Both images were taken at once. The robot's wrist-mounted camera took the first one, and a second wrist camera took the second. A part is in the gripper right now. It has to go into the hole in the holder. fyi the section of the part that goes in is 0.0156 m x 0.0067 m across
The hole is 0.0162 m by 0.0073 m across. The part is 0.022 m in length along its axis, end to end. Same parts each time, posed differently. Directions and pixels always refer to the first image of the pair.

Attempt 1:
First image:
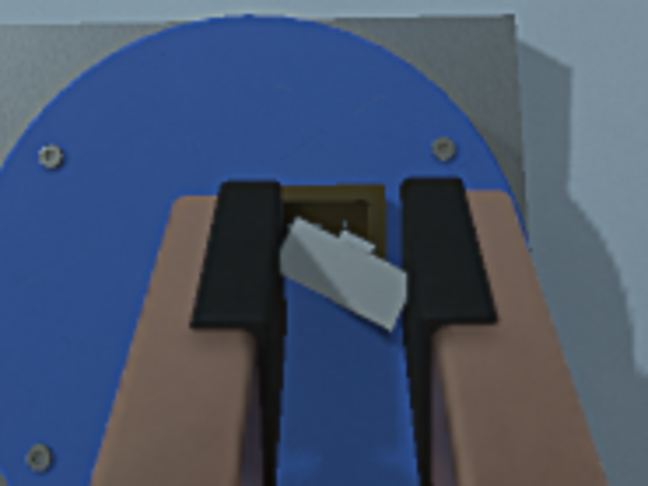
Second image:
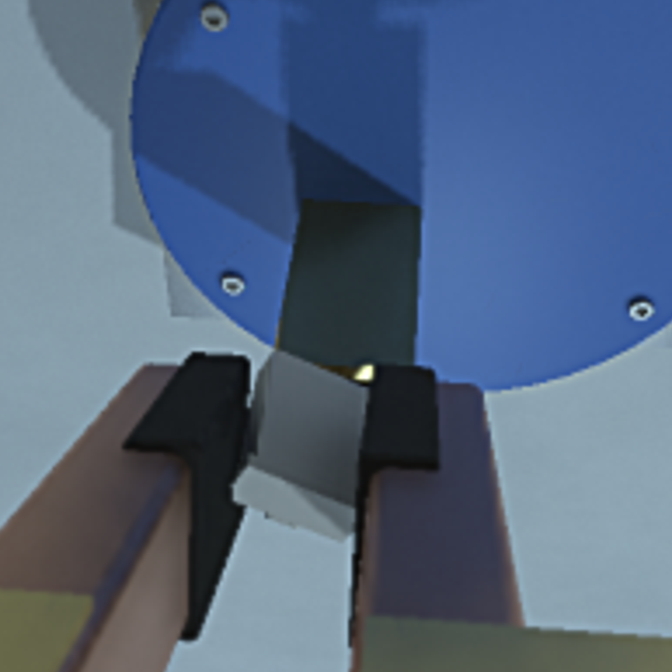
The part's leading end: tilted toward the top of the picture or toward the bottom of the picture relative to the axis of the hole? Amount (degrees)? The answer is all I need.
0.0 degrees
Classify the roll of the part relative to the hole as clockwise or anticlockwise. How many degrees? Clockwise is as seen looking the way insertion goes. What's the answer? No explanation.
Clockwise, 27.4 degrees
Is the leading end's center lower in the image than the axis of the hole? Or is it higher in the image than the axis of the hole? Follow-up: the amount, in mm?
Lower, 6 mm
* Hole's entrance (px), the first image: (317, 225)

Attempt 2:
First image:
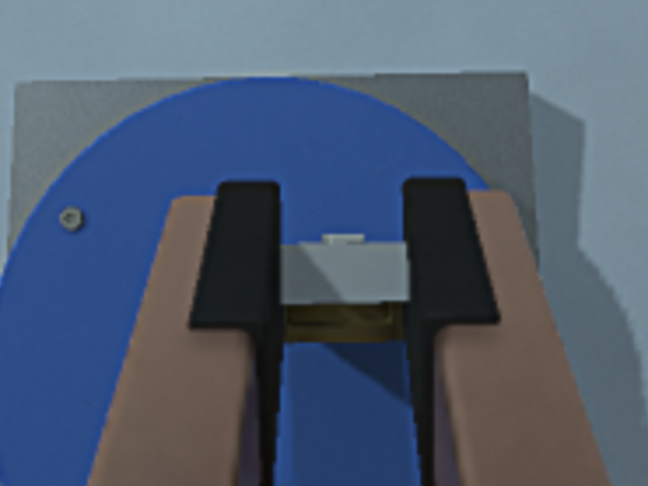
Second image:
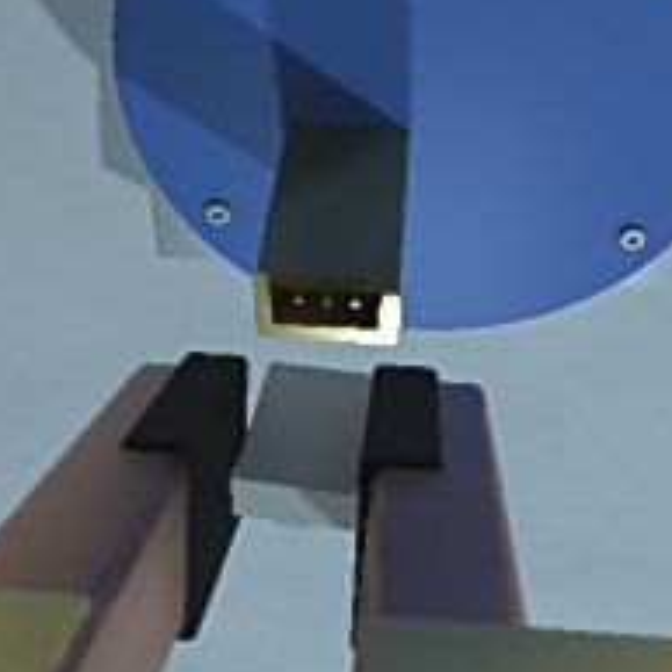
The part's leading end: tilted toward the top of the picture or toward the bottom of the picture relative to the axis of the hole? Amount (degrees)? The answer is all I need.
Down, 0.1 degrees
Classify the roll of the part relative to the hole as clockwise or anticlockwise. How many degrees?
0.0 degrees
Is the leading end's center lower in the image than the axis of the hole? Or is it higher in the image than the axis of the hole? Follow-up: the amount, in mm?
Higher, 6 mm
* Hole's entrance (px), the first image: (338, 301)

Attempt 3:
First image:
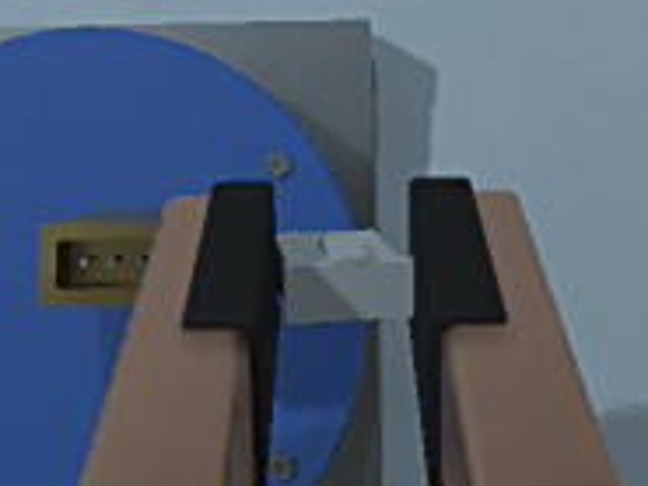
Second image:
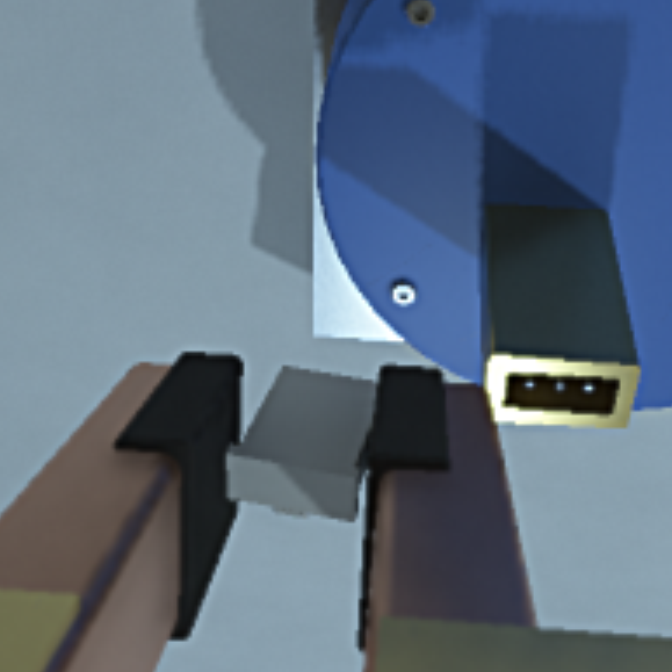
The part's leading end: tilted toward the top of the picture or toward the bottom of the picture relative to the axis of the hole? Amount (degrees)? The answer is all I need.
Up, 7.2 degrees
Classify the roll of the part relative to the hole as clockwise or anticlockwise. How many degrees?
0.0 degrees
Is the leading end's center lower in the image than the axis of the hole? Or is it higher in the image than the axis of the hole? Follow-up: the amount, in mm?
Higher, 2 mm
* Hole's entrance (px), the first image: (109, 263)

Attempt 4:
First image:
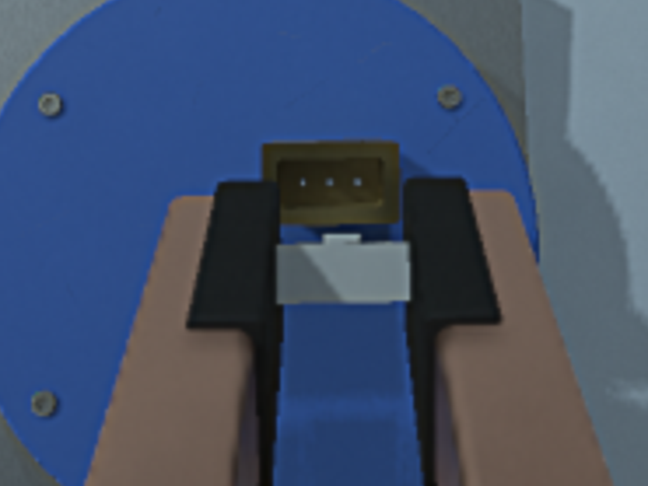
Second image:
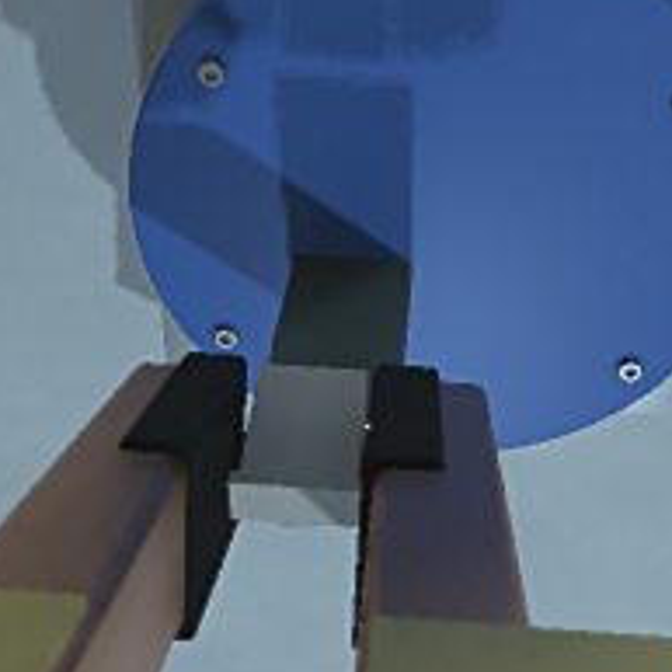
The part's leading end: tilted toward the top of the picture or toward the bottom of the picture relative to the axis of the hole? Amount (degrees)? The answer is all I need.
Down, 4.5 degrees
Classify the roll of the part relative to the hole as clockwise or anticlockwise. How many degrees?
0.0 degrees
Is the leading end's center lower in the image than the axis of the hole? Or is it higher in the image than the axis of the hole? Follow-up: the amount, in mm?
Lower, 12 mm
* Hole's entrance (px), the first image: (330, 183)

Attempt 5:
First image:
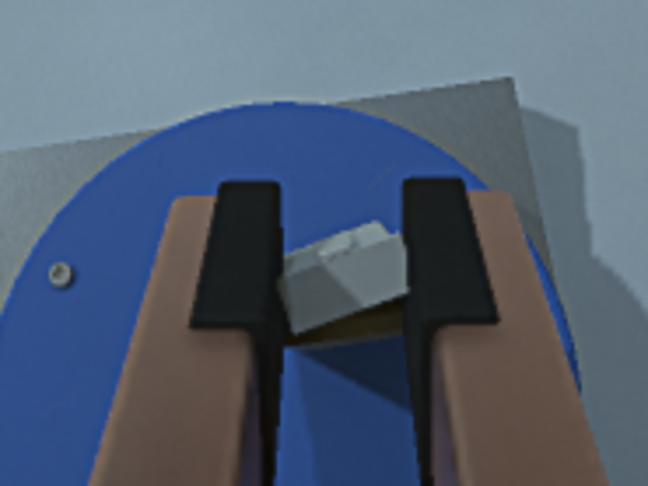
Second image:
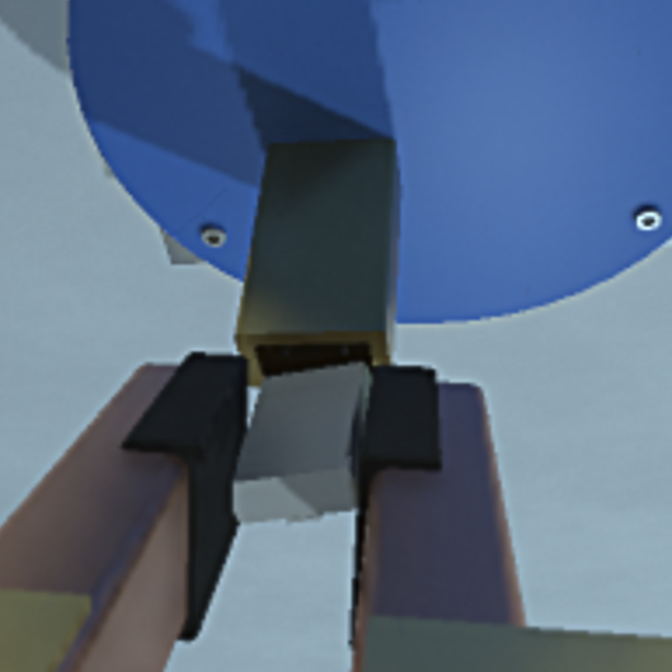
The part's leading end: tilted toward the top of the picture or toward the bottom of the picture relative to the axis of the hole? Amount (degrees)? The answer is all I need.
Up, 13.2 degrees
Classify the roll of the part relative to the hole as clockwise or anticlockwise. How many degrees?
Anticlockwise, 11.3 degrees
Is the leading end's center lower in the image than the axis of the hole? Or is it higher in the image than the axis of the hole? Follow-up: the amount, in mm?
Higher, 5 mm
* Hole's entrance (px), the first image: (343, 294)

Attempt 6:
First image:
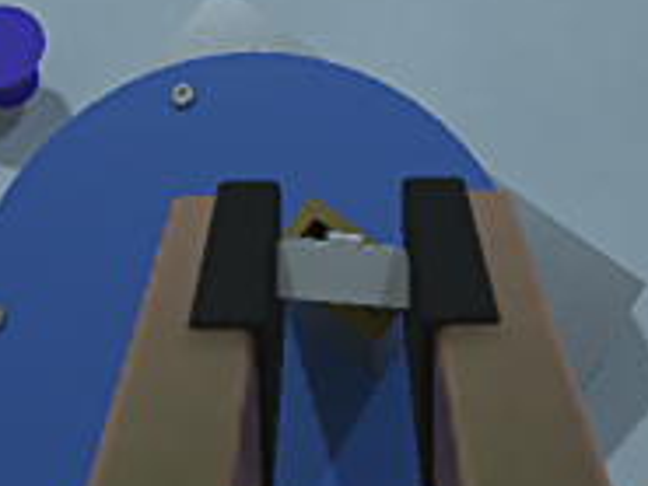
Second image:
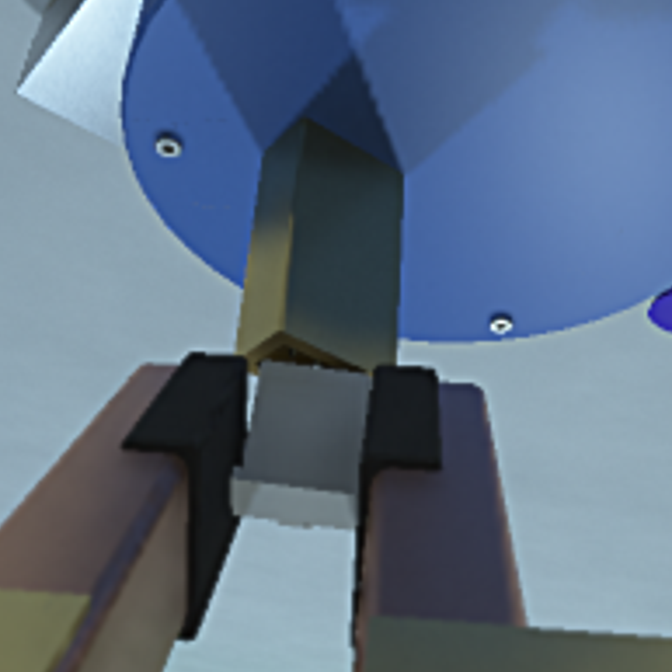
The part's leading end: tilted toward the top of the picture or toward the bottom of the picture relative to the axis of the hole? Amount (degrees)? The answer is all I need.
Up, 13.6 degrees
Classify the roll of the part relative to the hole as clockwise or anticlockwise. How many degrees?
Anticlockwise, 32.4 degrees
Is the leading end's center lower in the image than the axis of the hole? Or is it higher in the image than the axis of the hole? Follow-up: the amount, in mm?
0 mm
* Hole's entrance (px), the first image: (343, 268)
